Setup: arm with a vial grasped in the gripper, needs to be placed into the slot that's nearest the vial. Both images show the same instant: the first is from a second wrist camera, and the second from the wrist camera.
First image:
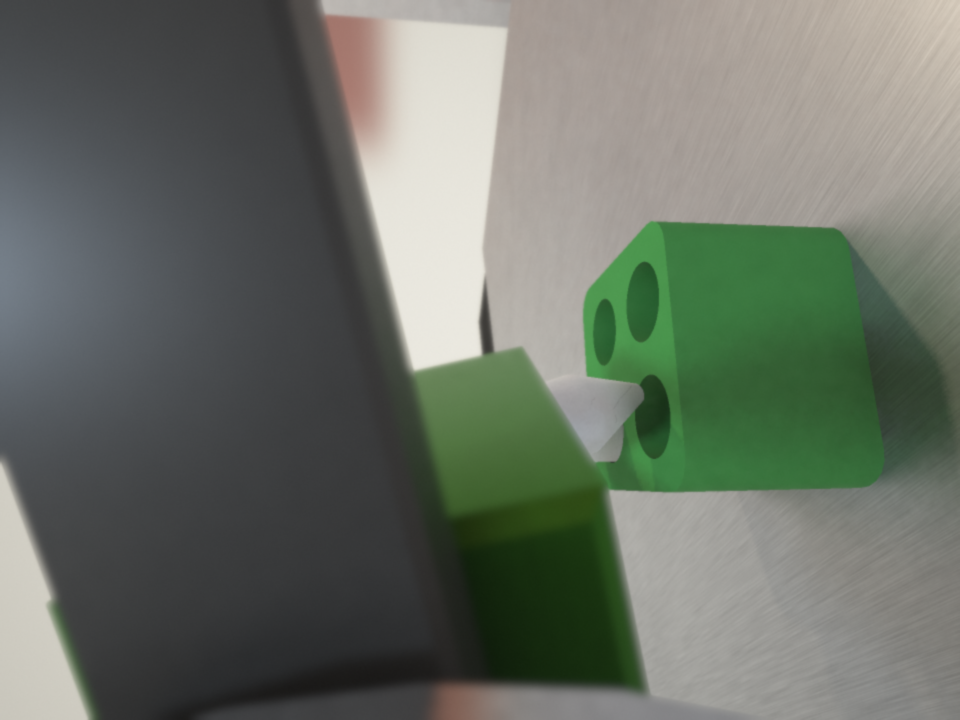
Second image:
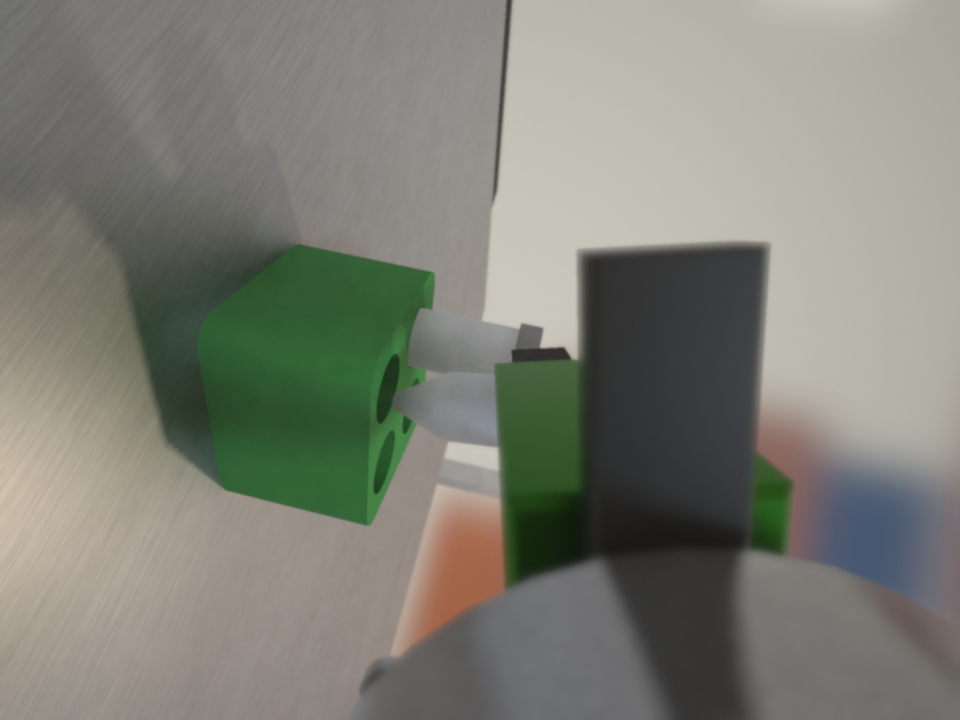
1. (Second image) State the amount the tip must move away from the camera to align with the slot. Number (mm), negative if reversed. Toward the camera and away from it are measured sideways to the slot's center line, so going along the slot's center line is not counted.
-6.6
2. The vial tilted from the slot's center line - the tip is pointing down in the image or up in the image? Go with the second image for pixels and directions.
down
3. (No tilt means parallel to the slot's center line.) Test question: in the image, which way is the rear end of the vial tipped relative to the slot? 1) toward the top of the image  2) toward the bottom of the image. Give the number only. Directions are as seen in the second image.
1
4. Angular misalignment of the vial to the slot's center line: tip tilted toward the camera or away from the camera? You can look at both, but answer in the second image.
away
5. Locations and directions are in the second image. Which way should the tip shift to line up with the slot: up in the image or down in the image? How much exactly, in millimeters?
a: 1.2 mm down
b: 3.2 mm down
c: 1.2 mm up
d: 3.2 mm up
d
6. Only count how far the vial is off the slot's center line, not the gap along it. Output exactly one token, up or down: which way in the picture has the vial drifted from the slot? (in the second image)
down
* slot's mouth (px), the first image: (651, 416)
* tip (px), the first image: (637, 392)
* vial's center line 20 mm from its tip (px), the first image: (576, 414)
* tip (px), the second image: (396, 401)
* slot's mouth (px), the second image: (388, 388)
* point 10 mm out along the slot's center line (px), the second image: (420, 395)
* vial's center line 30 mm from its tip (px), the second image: (482, 409)
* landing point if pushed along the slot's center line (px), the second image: (390, 399)
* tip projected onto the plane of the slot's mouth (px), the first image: (644, 392)
